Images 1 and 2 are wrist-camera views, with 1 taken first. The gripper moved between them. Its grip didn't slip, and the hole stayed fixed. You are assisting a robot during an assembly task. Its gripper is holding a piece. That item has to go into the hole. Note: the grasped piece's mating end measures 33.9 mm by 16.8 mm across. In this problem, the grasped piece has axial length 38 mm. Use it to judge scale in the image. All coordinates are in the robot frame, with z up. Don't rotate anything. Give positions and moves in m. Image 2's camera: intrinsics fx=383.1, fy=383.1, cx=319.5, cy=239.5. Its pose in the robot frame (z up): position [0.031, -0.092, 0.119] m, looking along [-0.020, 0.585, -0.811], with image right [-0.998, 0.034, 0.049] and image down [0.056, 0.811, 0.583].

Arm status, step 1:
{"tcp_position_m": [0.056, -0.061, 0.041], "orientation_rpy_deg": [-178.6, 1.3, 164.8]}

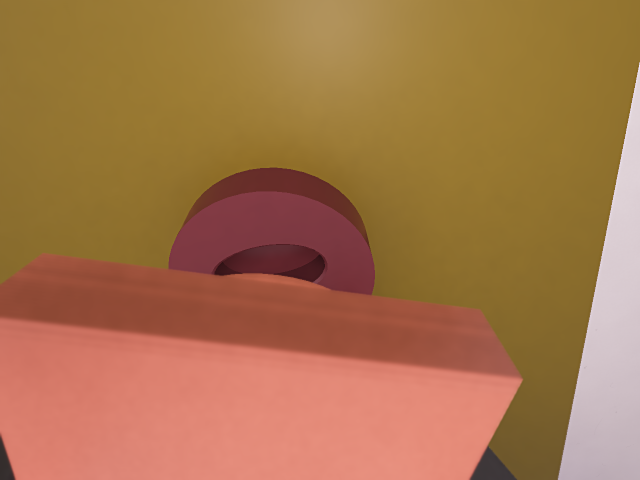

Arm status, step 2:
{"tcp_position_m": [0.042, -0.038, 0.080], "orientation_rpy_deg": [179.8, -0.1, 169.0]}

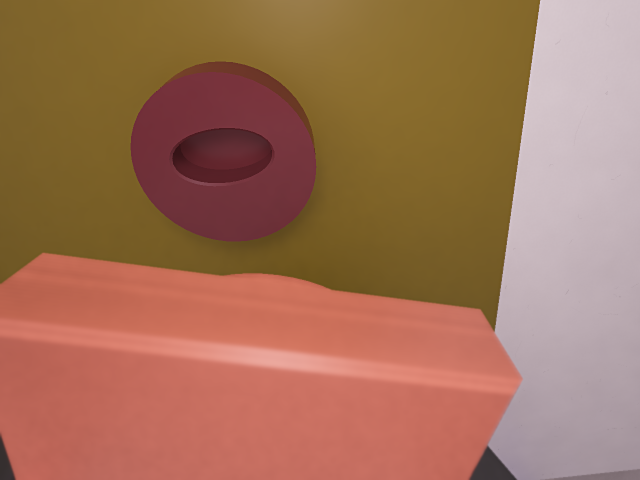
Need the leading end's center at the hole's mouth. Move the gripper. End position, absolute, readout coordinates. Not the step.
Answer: [0.067, -0.034, -0.005]

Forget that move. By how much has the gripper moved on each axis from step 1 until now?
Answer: [-0.014, 0.023, 0.039]
